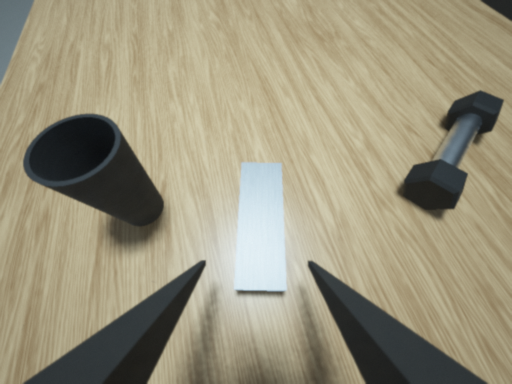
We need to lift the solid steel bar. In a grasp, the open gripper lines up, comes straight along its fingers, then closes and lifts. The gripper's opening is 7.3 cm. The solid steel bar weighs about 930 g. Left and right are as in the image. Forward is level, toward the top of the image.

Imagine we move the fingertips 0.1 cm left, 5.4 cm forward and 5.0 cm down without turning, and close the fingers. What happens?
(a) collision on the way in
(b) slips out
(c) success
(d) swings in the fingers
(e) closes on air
c

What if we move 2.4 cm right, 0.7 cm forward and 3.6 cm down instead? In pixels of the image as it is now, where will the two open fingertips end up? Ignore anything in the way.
(243, 261) and (325, 261)

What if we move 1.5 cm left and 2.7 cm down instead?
(194, 268) and (282, 268)

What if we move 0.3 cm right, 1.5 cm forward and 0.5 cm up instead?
(210, 240) and (310, 240)
